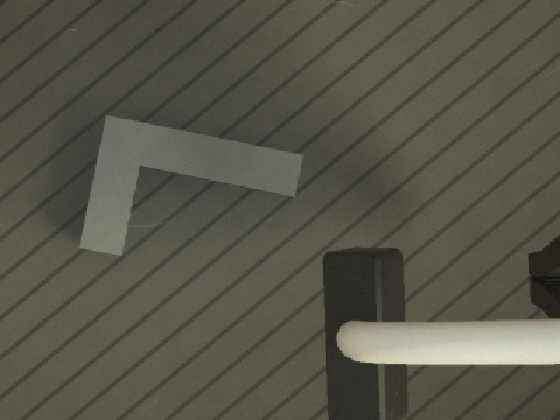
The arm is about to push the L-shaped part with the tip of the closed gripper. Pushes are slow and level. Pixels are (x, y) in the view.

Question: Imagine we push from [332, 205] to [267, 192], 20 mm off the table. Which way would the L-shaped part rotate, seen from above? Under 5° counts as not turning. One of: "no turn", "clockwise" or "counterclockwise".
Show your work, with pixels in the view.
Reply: In the view, it goes mostly left.
The center of mass is at [171, 172].
The push's line passes through the center of mass.
Pushing left, through the center of mass, slides it with almost no turn.
Answer: no turn
